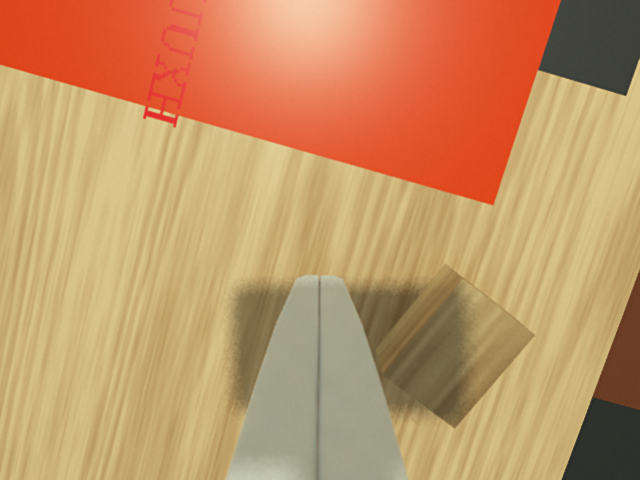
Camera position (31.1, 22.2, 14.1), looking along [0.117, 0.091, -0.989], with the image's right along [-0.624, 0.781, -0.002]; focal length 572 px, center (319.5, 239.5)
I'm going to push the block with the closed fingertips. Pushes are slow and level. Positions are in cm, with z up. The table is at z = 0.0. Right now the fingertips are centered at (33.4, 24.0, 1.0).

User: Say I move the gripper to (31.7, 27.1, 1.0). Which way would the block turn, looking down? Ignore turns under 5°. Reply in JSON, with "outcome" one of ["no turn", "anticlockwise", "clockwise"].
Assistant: {"outcome": "clockwise"}

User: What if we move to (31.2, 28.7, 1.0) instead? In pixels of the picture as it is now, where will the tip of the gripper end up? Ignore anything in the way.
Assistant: (532, 329)

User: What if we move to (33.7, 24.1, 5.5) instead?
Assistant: (312, 359)

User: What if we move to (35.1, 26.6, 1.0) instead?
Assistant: (359, 397)

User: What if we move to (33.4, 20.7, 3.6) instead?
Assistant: (179, 201)

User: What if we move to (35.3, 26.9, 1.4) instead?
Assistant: (362, 419)

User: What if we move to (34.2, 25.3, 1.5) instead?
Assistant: (339, 346)
